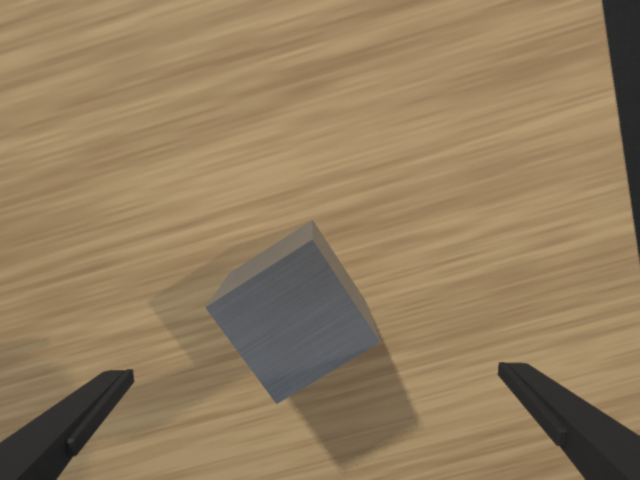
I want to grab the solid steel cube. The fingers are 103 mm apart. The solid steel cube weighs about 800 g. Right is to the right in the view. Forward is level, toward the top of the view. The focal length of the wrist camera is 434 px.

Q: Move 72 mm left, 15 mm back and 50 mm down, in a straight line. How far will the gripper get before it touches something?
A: About 68 mm
